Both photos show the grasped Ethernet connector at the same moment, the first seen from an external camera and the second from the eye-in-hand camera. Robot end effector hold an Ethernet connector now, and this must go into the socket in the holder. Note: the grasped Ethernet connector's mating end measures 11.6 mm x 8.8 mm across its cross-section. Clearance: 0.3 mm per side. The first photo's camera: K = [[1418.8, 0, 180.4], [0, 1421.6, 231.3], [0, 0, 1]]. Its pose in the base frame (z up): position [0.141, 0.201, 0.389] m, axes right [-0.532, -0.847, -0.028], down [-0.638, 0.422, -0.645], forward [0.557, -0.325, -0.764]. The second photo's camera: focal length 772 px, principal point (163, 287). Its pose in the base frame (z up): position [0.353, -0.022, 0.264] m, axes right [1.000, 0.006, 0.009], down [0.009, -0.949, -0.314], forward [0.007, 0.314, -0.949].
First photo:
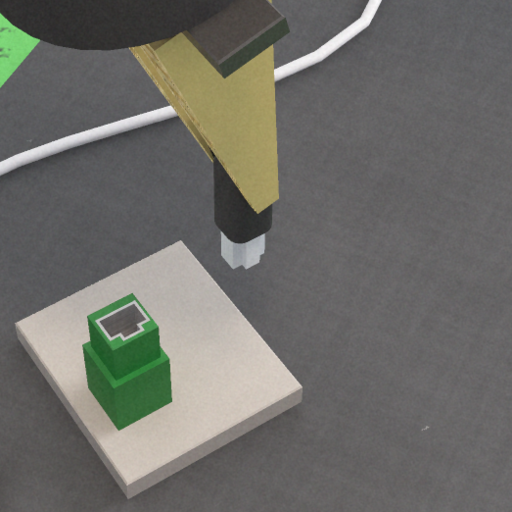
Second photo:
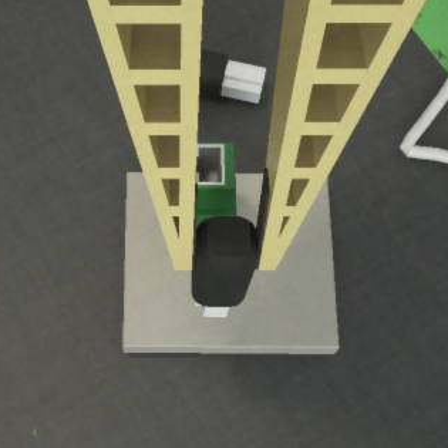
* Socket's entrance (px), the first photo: (122, 320)
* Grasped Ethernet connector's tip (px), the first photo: (242, 254)
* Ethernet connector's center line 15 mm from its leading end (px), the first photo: (243, 222)
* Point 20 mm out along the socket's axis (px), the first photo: (118, 278)
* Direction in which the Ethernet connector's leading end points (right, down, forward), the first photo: [0.03, 0.64, 0.76]
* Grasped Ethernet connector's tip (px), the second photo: (214, 297)
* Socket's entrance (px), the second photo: (209, 164)
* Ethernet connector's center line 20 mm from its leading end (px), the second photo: (219, 275)
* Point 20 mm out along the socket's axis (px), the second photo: (214, 131)
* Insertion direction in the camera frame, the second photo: [-0.01, 0.31, 0.95]
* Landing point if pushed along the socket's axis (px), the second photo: (213, 298)
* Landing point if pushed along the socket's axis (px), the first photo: (242, 256)
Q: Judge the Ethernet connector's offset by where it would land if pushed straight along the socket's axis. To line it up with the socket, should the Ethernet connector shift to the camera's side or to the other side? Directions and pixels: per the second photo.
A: the other side
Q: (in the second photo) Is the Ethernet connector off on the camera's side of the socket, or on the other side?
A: the camera's side
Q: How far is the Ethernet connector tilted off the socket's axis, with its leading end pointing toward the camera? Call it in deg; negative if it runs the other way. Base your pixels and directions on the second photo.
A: 0.0
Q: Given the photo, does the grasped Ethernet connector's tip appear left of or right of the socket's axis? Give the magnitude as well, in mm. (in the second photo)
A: 8.3 mm right
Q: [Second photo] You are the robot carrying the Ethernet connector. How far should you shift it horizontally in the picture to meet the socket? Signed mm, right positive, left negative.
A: -8.3 mm
